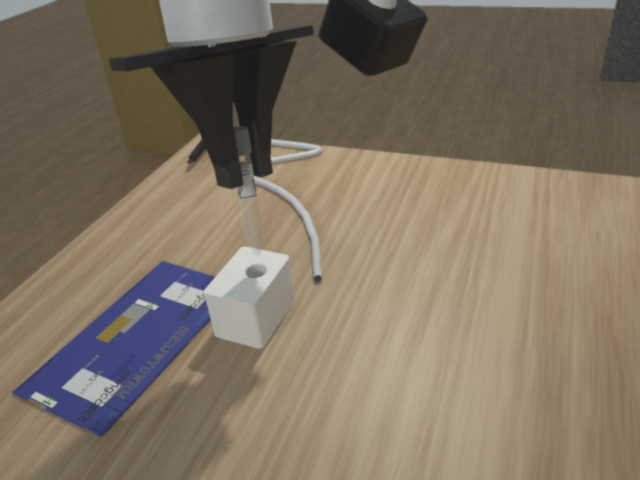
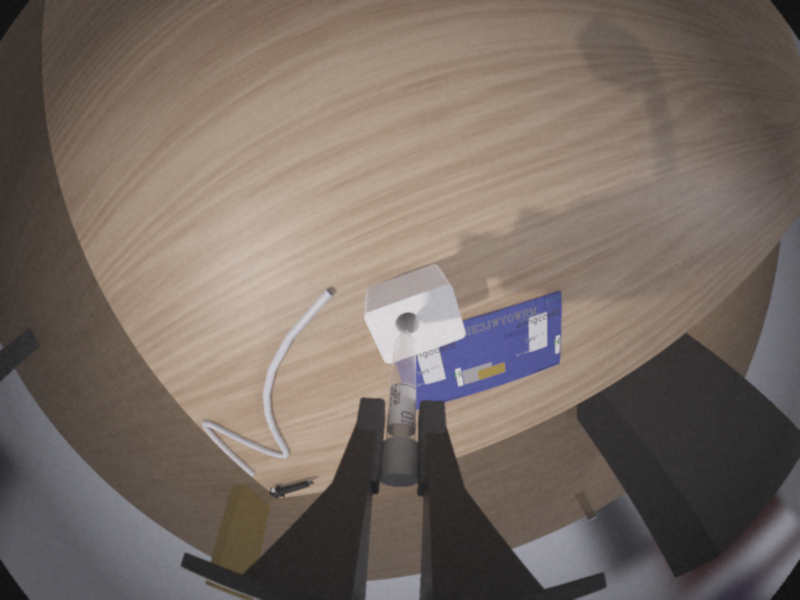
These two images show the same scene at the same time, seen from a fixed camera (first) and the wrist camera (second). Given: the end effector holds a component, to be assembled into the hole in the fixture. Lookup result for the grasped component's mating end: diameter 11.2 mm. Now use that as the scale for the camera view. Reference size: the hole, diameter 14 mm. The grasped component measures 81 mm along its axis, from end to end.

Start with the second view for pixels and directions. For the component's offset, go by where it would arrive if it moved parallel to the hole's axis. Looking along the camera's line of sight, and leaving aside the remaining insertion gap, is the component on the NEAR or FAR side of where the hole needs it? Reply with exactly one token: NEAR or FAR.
NEAR
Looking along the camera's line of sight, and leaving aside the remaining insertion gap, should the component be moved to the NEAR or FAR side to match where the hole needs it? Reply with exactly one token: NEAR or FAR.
FAR
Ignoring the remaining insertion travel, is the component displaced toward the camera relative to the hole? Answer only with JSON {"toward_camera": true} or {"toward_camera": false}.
{"toward_camera": true}
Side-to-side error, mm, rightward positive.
-2.2 mm
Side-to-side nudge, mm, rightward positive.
2.2 mm
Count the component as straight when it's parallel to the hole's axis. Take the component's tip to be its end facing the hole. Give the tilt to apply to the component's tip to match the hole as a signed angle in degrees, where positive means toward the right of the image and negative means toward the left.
-9°
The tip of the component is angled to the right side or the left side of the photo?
It is angled to the right side.
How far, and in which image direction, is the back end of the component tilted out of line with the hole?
9° to the left
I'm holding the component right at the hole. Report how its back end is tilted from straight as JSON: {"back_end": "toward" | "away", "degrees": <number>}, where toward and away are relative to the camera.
{"back_end": "away", "degrees": 8}
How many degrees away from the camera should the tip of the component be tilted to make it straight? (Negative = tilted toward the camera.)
8°
